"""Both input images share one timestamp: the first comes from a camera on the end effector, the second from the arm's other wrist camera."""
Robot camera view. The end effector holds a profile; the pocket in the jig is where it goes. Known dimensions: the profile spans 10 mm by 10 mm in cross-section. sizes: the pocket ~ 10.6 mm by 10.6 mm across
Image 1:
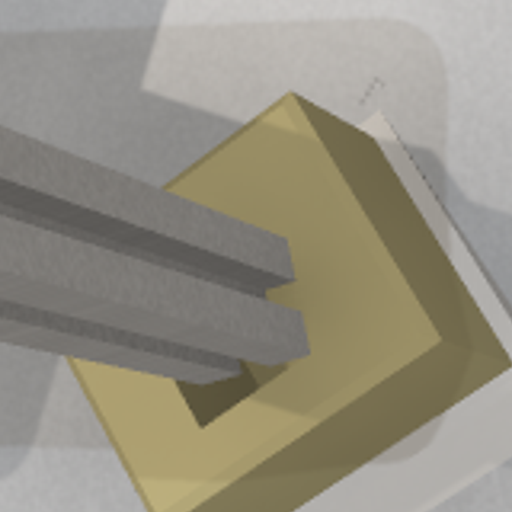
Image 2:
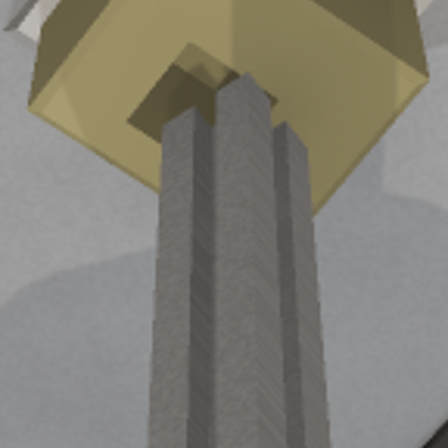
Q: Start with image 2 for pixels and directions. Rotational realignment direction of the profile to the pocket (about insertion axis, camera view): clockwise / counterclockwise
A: counterclockwise

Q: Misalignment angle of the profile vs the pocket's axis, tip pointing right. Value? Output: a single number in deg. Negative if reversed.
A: 0

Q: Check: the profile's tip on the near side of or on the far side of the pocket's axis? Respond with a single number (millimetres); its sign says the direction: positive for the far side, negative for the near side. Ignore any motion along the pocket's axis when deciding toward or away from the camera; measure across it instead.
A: 1.9

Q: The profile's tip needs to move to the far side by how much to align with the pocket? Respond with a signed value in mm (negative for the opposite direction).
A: -1.9

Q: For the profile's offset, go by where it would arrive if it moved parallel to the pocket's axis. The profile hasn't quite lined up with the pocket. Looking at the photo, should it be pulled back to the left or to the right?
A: It should be pulled back to the left.

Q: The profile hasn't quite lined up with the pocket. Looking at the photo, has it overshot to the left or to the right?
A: It has overshot to the right.

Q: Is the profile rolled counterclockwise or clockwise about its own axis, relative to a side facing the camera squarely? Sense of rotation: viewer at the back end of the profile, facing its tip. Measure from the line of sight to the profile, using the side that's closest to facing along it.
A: counterclockwise
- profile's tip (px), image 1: x=244, y=312
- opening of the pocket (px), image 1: x=220, y=342
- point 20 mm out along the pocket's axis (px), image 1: x=111, y=313
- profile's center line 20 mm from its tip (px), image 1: x=135, y=279
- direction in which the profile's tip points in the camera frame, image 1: [0.46, 0.09, 0.88]
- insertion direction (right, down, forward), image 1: [0.46, 0.09, 0.88]
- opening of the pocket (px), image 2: x=202, y=110
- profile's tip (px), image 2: x=235, y=137
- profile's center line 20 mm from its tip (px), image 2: x=236, y=240
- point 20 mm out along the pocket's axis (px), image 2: x=200, y=211
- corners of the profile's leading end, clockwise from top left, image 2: x=162, y=125, x=248, y=71, x=307, y=148, x=222, y=200
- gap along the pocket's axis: 1.8 mm
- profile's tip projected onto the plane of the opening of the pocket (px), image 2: x=235, y=128
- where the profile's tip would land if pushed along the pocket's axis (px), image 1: x=253, y=315
